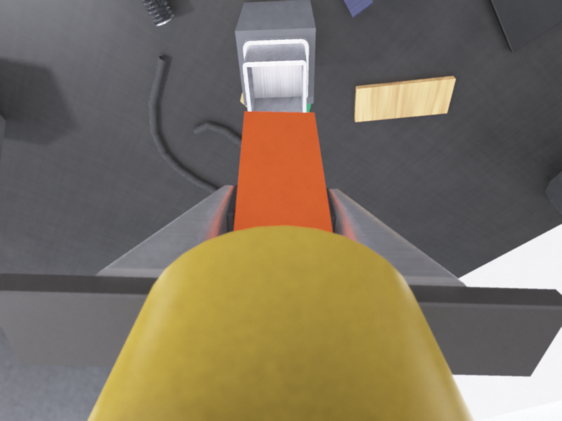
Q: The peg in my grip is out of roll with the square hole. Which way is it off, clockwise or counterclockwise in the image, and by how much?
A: Clockwise, by 4°.

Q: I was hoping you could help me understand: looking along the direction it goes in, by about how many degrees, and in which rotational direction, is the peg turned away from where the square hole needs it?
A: 4° clockwise

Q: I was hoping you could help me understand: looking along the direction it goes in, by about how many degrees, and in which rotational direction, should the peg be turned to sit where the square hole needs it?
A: 4° counterclockwise

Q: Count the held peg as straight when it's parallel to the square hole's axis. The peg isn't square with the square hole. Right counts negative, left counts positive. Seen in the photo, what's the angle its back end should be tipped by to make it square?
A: 2°

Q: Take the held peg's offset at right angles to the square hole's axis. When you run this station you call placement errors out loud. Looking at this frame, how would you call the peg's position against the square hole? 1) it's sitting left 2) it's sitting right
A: 2

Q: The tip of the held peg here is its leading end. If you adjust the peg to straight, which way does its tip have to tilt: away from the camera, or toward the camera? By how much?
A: Away from the camera, 4 degrees

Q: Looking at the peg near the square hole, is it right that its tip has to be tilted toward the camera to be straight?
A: No

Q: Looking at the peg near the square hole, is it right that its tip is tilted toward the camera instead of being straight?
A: Yes
